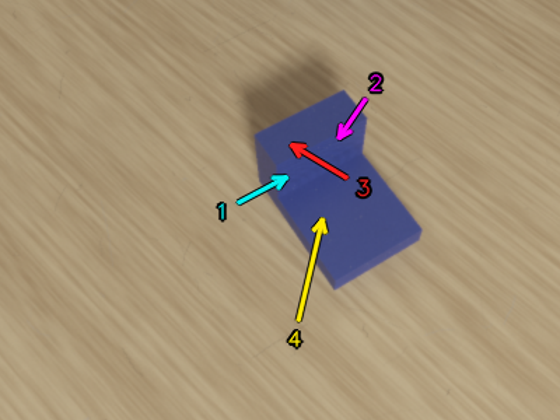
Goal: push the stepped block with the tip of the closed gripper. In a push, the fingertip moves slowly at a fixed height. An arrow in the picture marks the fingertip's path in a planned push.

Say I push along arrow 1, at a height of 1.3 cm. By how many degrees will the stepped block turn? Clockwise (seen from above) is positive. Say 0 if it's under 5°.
18
